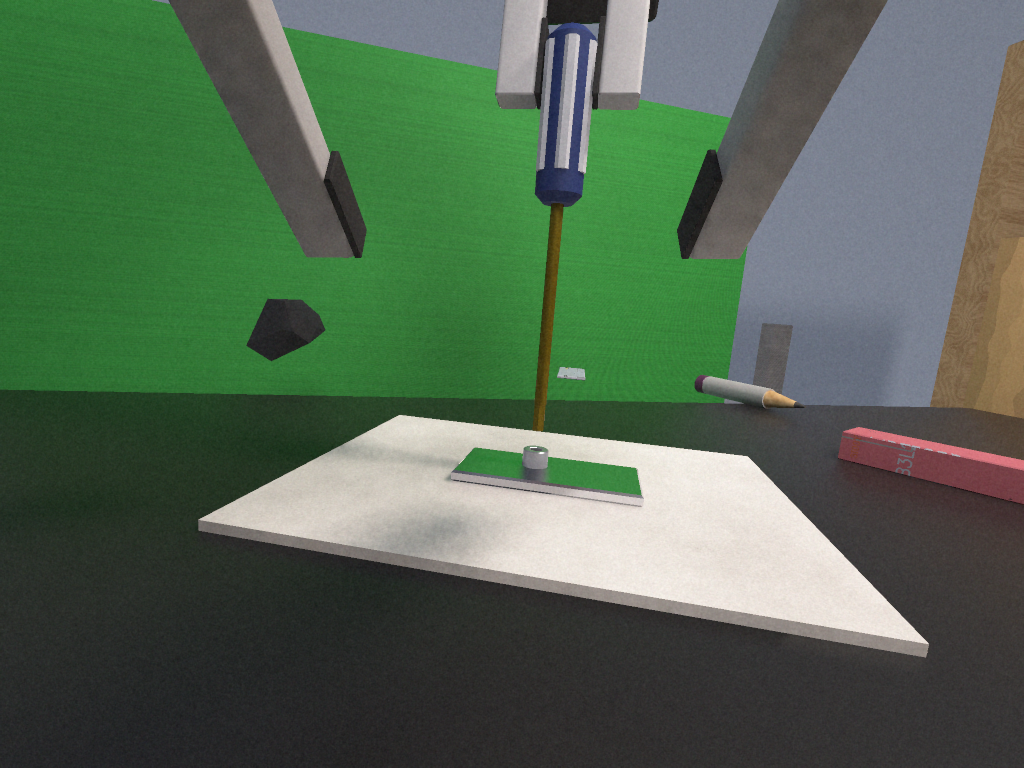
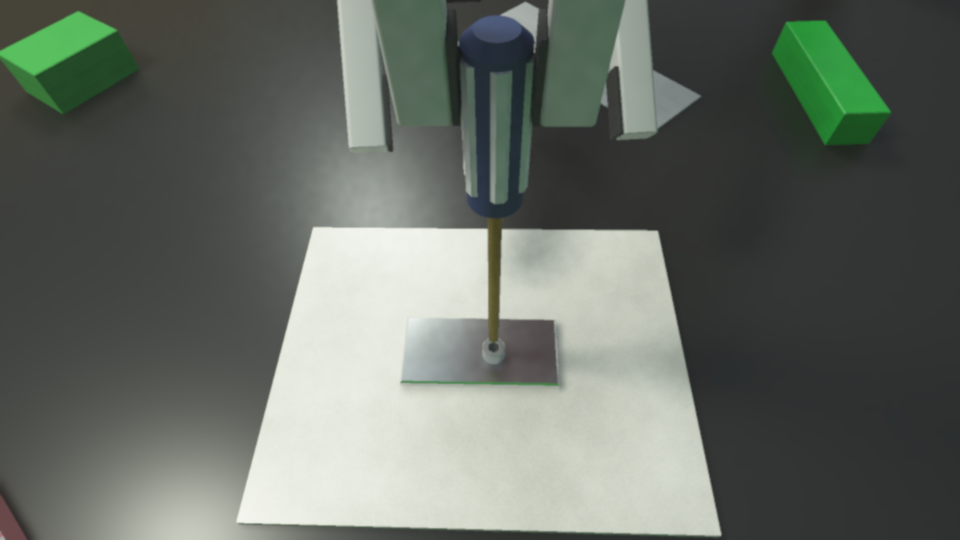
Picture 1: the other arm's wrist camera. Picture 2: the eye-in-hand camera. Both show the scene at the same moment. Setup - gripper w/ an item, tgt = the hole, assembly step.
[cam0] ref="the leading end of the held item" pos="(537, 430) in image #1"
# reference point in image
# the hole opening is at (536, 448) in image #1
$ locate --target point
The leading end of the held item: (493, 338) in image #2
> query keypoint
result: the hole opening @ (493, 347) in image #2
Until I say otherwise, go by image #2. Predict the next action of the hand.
It's lined up and straight, so guide it straight in.
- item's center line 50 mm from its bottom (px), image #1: (549, 296)
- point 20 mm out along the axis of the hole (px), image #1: (540, 397)
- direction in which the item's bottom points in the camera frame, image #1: [-0.07, 0.98, 0.17]
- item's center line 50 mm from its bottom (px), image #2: (494, 267)
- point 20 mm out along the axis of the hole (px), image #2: (493, 323)
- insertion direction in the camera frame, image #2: [0.02, 0.59, 0.81]
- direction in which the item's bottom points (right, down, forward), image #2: [0.02, 0.59, 0.81]
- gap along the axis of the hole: 7.3 mm
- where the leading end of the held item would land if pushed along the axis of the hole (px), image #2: (493, 346)
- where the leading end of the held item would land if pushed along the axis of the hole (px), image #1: (536, 449)
